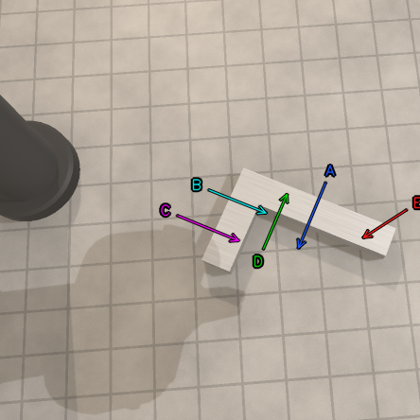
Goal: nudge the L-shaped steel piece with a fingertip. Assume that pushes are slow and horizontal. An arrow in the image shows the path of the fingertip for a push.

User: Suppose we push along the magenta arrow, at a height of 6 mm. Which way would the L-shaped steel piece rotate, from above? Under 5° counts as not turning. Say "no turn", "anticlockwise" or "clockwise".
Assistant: anticlockwise

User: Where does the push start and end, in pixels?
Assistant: From (177, 215) to (238, 240)
